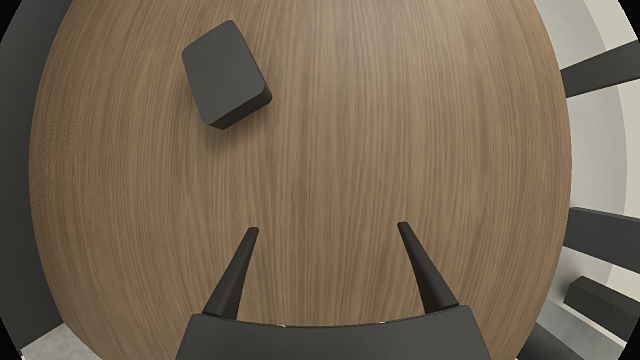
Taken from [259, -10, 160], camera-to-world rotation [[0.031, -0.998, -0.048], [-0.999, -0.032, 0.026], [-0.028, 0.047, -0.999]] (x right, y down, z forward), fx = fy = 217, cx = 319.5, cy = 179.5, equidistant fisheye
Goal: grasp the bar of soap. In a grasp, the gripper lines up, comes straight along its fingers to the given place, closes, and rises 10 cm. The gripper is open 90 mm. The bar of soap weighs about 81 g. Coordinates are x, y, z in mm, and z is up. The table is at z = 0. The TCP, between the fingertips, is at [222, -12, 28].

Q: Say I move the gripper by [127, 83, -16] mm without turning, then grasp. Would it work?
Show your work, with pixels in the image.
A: Open fingertips: [185, 68] and [283, 48]
Their height above the table: 12 mm
Way in: clear.
The fingers overlap it by 15 mm from their tips.
Width at the pads: 56 mm
Once gripped, the pads press on it about 15° from head-on.
Weight: about 81 g
Center of mass: [223, 72]
The pads can hold that.
Answer: Yes

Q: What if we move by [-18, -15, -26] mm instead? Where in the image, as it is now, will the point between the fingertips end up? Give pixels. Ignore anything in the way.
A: [347, 242]

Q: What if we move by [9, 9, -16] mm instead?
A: [315, 209]
